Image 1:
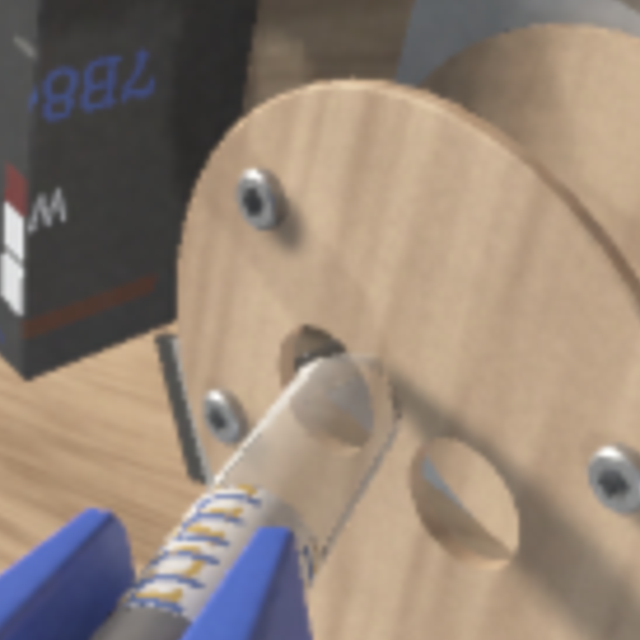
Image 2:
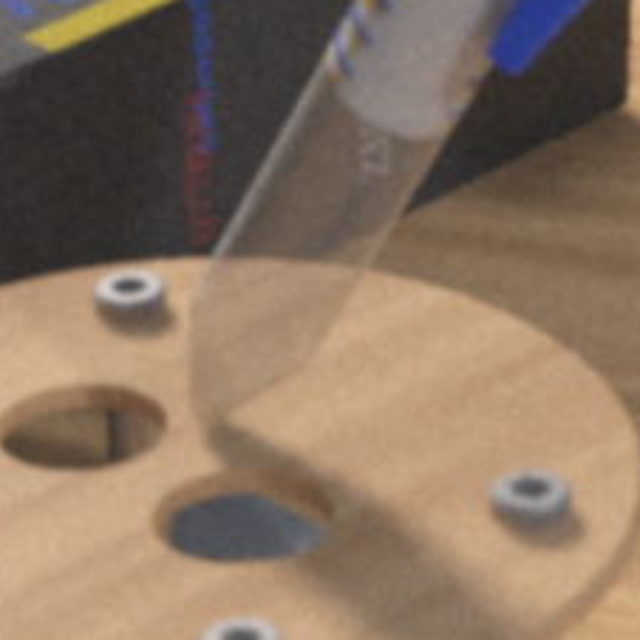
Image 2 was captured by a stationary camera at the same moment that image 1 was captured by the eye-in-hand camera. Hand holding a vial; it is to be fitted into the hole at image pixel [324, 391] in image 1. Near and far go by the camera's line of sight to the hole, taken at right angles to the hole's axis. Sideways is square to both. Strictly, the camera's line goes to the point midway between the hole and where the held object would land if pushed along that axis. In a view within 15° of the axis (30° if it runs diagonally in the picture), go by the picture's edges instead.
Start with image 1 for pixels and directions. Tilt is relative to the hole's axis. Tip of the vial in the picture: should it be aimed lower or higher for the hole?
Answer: lower
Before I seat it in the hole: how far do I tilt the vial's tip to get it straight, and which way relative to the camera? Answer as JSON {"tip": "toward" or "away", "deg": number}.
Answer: {"tip": "toward", "deg": 25}
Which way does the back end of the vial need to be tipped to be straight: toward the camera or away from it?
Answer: The back end needs to be tipped away from the camera.
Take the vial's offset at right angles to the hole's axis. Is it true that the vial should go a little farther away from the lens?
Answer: Yes
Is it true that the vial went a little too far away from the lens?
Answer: No
